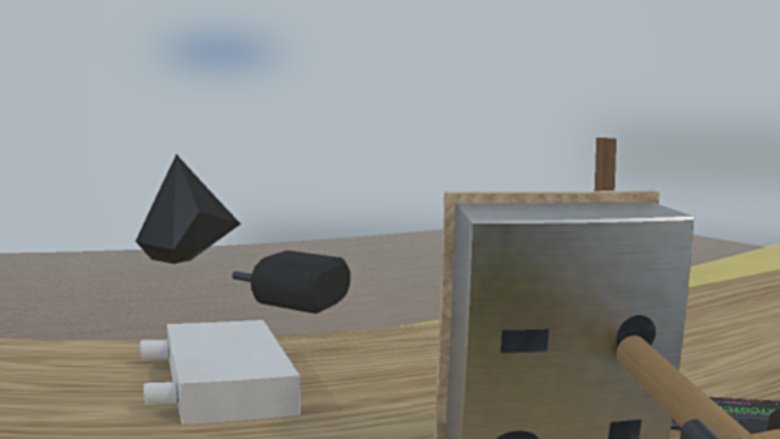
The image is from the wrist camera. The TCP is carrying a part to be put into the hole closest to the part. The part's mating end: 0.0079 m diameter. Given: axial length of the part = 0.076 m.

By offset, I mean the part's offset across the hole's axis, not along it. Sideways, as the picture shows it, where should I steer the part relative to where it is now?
Further right
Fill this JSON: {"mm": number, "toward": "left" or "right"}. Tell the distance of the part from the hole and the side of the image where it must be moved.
{"mm": 1.5, "toward": "right"}
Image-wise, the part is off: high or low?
Low
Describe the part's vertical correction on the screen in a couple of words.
Move it up
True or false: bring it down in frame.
False
